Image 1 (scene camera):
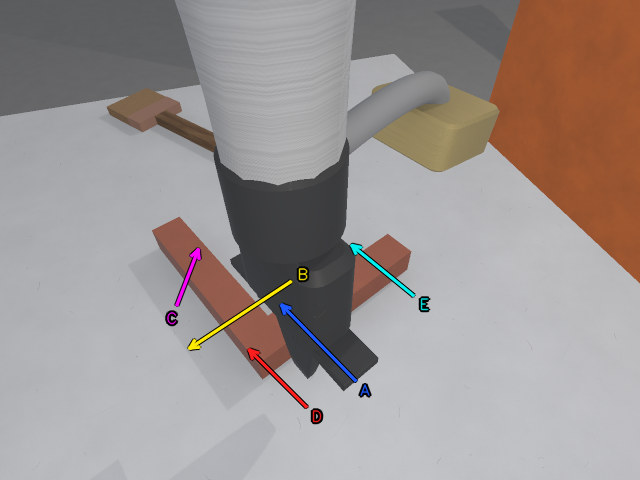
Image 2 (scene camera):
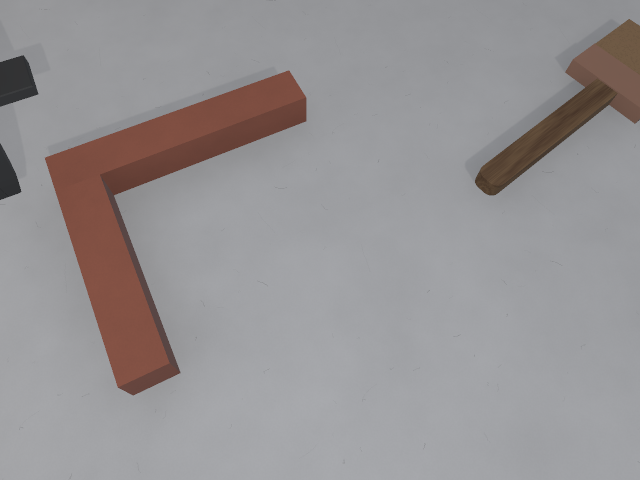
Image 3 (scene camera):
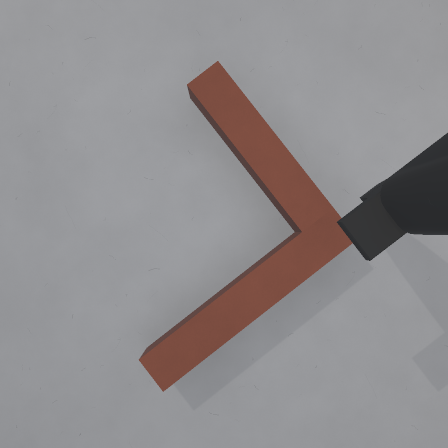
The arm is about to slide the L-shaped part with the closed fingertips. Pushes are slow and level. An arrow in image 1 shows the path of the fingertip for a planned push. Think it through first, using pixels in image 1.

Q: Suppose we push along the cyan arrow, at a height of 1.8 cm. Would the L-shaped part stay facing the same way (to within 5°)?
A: Center of mass: (271, 289)
Path: (413, 295) to (352, 245)
Looking along the push, its line passes 7.9 cm right of the center of mass.
Pushing on the right turns it counterclockwise.
Answer: No
